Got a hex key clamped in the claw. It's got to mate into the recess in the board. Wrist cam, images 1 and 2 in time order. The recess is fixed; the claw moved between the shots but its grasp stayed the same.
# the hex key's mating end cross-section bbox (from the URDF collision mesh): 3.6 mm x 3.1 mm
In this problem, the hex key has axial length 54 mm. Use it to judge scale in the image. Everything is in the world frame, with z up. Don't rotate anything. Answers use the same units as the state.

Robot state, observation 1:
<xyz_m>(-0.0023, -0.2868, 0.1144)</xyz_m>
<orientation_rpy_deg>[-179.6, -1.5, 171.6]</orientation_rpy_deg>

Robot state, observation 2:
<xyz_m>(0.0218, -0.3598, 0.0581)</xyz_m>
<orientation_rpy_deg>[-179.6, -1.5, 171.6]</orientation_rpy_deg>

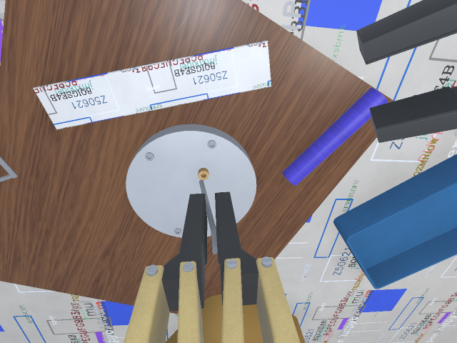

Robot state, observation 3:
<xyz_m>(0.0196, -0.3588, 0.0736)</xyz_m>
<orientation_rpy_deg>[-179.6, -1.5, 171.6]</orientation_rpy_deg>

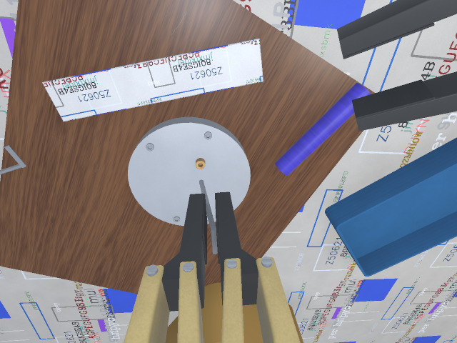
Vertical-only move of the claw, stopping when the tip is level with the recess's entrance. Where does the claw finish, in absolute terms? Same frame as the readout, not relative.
(0.0196, -0.3588, 0.0536)
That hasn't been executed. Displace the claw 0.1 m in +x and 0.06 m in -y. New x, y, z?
(0.1196, -0.4188, 0.0736)
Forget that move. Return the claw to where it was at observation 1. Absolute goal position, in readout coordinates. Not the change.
(-0.0023, -0.2868, 0.1144)
